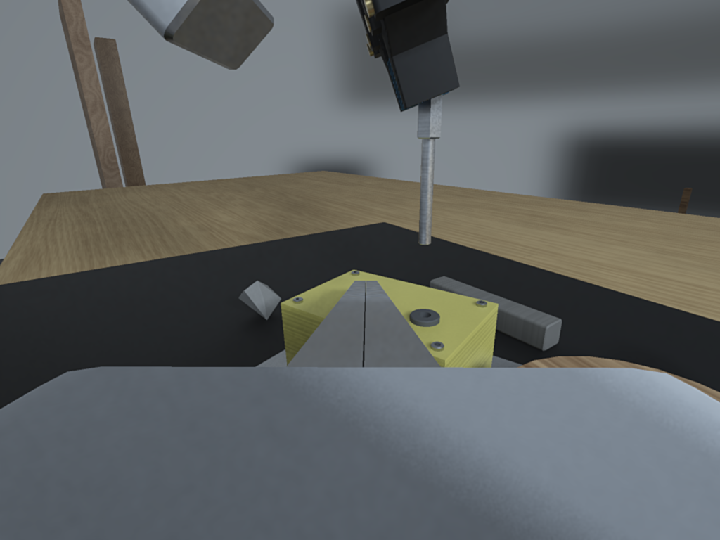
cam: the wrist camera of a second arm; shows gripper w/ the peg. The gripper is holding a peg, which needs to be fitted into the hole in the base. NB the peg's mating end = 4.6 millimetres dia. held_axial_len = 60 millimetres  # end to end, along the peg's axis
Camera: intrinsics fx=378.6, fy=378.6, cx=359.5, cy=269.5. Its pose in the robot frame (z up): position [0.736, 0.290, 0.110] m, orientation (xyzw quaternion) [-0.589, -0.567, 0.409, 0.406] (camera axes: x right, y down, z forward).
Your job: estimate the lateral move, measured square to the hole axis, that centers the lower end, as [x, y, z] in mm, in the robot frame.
[0.6, 1.1, 0.0]
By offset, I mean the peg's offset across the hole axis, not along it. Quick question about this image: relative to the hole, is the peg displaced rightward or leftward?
It's displaced leftward.
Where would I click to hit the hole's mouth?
(424, 314)
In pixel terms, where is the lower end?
(424, 243)
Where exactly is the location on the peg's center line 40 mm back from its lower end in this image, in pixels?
(428, 129)
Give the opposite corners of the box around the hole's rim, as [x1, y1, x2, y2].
[418, 312, 431, 317]
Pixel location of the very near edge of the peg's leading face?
(424, 245)
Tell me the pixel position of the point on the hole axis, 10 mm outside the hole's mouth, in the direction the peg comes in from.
(425, 291)
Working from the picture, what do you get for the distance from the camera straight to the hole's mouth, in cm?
15.5 cm
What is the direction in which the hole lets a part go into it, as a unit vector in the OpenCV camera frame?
[0.02, 0.94, 0.34]
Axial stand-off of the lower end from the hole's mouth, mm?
29.5 mm
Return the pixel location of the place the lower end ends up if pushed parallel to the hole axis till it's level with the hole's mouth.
(421, 314)
